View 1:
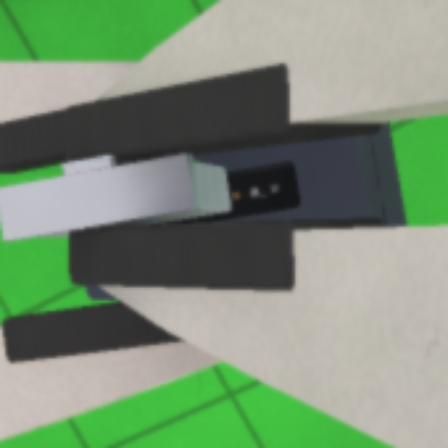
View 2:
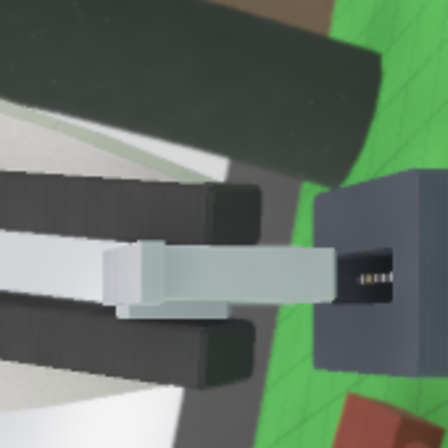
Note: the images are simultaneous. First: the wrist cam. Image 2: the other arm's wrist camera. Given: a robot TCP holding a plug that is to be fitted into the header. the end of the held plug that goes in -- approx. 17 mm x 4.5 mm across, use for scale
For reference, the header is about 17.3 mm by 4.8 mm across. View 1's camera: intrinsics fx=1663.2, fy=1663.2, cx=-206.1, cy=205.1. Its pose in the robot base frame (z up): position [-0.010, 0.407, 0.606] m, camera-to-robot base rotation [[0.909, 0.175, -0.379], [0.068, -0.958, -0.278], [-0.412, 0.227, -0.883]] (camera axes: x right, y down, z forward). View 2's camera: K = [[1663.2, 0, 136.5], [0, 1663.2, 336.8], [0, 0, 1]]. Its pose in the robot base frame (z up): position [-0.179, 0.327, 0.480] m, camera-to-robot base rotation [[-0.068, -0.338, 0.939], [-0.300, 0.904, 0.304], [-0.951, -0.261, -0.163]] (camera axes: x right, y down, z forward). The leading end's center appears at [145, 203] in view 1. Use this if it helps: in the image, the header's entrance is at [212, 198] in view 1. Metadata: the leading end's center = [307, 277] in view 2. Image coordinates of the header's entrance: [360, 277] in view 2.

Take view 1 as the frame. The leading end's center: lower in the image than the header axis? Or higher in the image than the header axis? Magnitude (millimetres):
1.2 mm lower
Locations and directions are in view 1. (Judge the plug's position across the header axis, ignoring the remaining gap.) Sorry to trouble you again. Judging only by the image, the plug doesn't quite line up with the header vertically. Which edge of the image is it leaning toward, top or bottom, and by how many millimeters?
Bottom, 1.2 mm
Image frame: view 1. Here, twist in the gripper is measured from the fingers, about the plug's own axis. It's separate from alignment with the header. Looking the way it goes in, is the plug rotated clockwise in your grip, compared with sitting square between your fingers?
No
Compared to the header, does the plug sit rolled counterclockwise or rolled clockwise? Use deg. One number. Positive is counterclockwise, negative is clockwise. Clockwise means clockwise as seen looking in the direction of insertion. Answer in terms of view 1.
0
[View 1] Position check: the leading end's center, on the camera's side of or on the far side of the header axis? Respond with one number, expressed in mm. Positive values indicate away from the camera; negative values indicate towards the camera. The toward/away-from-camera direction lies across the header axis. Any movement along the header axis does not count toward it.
5.0
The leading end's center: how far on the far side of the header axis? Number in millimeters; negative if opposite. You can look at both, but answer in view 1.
5.0
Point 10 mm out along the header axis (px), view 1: [186, 195]
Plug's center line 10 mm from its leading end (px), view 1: [115, 200]
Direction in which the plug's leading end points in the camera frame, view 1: [0.48, 0.02, 0.88]
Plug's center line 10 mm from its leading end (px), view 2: [195, 276]
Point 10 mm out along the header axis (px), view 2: [254, 276]
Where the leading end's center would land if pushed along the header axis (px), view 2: [378, 278]
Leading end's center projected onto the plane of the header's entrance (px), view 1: [164, 204]
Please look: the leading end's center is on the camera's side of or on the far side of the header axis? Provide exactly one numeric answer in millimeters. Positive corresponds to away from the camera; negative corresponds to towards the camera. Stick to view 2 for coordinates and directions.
-5.1
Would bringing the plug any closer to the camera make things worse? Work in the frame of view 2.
Yes
